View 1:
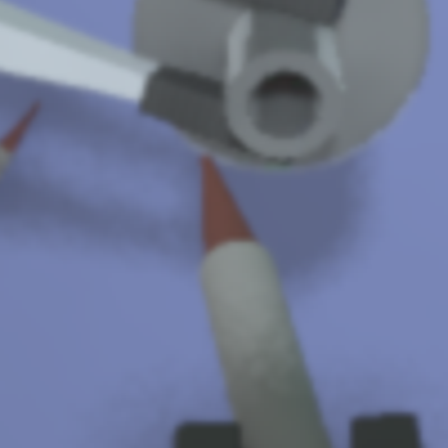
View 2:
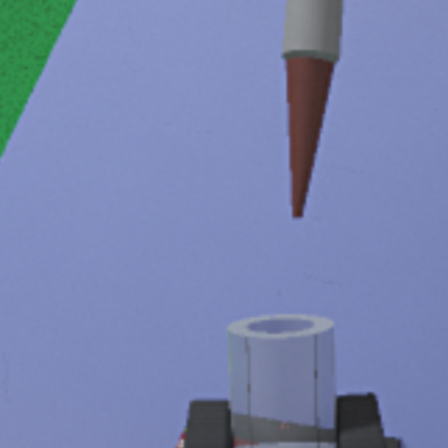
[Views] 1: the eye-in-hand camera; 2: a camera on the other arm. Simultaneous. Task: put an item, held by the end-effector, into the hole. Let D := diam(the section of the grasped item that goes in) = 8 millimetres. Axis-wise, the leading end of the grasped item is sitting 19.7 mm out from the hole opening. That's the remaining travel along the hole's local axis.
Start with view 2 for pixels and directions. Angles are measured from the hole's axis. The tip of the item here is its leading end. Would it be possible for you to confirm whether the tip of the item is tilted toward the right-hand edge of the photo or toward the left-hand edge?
It is tilted toward the left-hand edge.
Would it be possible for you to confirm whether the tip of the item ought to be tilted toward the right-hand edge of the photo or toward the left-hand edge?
It ought to be tilted toward the right-hand edge.
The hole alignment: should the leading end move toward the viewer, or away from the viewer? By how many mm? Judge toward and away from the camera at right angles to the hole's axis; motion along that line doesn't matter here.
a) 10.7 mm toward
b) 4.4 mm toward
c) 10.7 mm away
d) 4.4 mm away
c
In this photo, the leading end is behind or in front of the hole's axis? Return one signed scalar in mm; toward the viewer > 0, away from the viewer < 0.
10.7
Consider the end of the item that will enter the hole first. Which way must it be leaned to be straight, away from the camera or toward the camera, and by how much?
Away from the camera, 13°
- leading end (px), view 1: (206, 158)
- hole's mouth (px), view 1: (284, 105)
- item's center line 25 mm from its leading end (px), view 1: (235, 265)
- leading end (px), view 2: (297, 218)
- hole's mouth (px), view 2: (280, 325)
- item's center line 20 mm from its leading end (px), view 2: (307, 94)
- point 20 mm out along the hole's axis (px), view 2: (276, 209)
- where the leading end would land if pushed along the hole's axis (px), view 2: (301, 339)
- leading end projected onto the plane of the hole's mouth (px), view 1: (209, 106)
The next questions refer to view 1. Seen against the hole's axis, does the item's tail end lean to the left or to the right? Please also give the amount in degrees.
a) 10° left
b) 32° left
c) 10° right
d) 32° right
c
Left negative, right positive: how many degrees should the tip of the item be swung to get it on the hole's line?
10°
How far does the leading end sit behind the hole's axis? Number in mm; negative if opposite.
0.3
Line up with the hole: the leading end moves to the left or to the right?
right
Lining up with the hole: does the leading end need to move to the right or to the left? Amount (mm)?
11.1 mm right
